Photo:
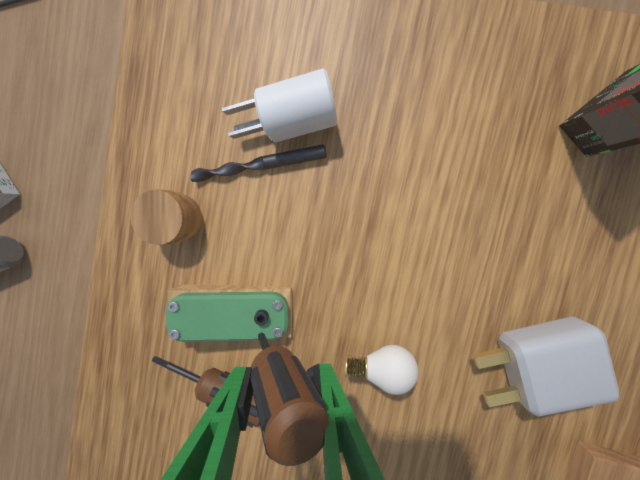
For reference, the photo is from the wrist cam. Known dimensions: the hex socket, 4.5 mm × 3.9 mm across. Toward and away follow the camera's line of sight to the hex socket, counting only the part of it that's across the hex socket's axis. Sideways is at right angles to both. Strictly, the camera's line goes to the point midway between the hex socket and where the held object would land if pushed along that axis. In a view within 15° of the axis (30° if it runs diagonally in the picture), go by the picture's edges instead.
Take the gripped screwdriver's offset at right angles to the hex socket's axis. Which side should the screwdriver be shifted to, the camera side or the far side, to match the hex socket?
The camera side, 5 mm.

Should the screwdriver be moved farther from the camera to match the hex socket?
No

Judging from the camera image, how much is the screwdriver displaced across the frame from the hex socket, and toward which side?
3 mm toward the right

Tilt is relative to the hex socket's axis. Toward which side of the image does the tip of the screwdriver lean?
Left

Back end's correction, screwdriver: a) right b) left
b

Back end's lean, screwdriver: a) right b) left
a

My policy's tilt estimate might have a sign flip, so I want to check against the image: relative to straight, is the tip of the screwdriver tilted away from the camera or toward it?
The tip is tilted away from the camera.

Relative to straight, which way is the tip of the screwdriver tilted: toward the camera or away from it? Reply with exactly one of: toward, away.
away

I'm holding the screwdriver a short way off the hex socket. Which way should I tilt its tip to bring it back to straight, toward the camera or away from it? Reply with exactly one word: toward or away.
toward
